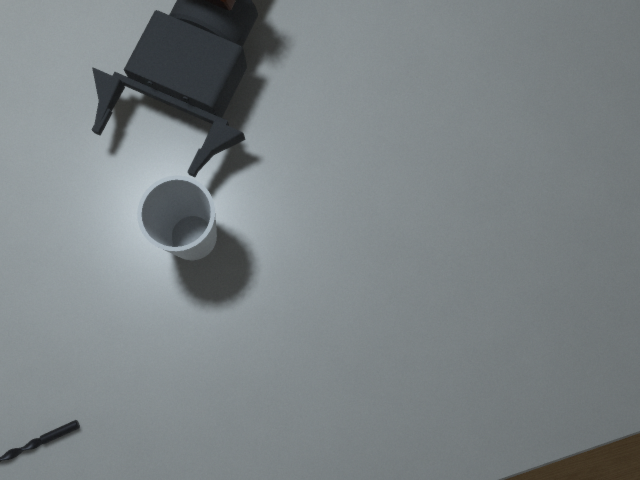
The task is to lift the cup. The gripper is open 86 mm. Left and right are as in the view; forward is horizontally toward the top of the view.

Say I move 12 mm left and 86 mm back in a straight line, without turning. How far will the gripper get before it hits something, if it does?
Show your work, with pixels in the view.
Path of the gripper's tip: [143, 153] to [125, 250]
Height above the table: 43 mm to 43 mm
After 19 mm, a finger hits the cup at [190, 196].
Answer: About 19 mm
